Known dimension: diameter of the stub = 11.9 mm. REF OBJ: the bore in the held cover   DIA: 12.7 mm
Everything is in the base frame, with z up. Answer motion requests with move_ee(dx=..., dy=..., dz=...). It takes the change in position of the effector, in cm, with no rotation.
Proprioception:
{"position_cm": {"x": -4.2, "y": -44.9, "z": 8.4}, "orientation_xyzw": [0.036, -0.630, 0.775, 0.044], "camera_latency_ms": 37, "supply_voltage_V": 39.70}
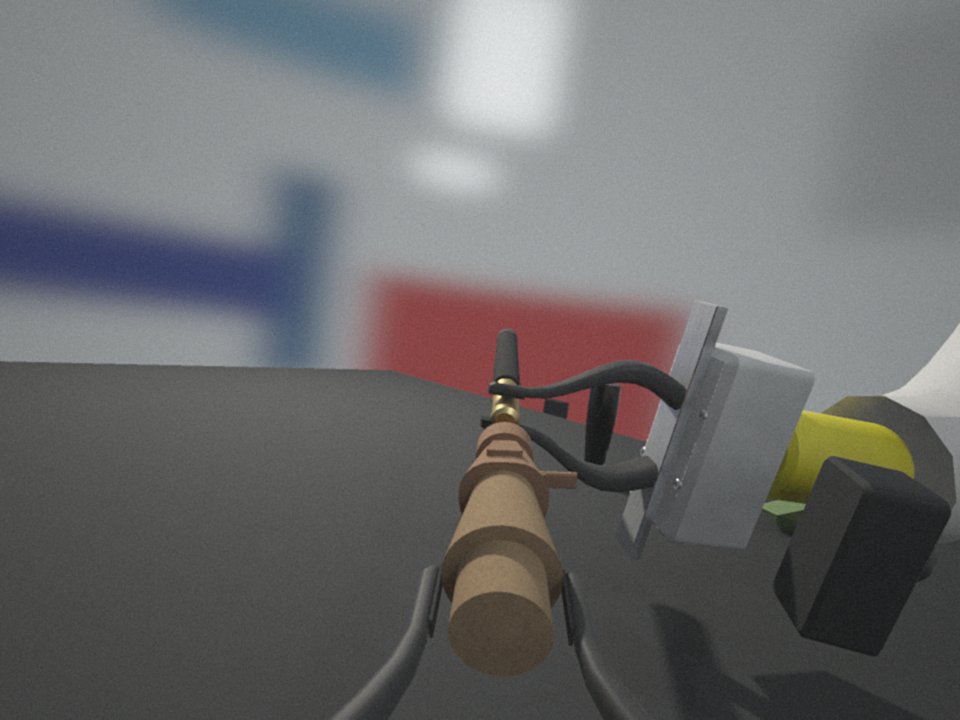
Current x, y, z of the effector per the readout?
{"x": -4.2, "y": -44.9, "z": 8.4}
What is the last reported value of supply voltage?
39.70 V
